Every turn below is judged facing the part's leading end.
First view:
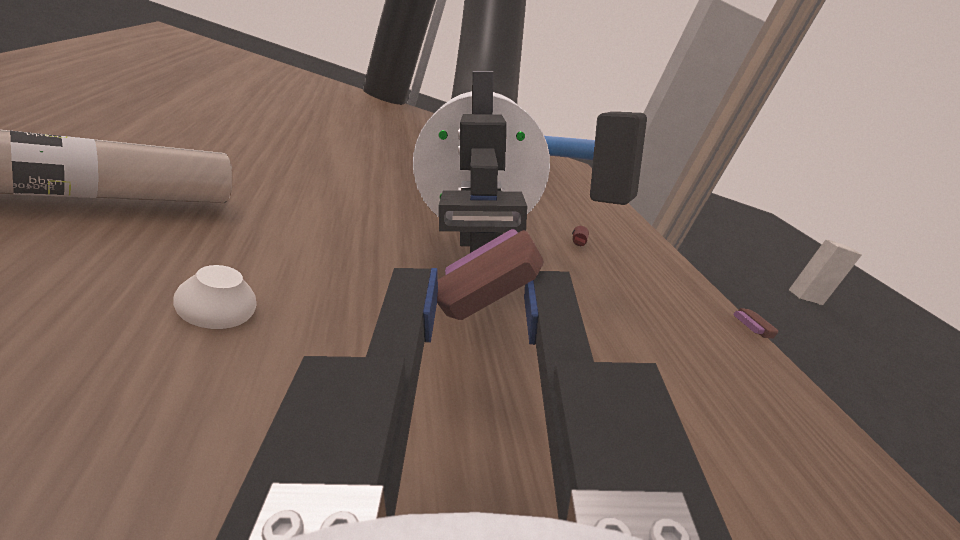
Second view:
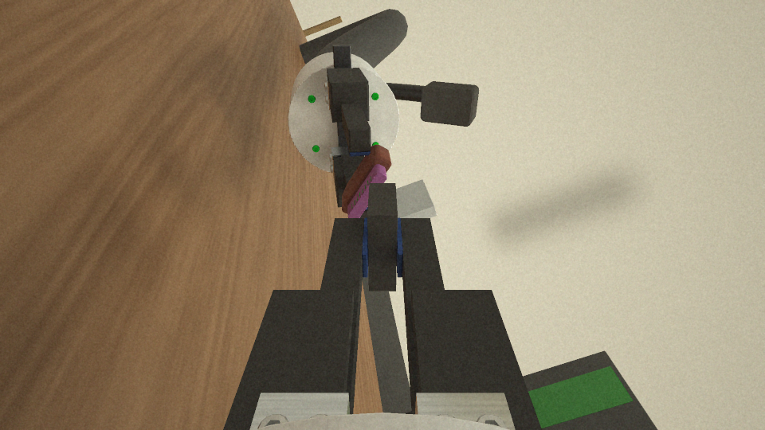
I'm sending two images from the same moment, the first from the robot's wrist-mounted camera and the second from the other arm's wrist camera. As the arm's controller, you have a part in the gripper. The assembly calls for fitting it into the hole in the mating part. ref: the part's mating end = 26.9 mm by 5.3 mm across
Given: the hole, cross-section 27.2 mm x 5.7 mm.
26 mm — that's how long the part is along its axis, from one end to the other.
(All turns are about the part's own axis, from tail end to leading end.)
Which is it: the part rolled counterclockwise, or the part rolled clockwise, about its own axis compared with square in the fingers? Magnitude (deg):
31° clockwise
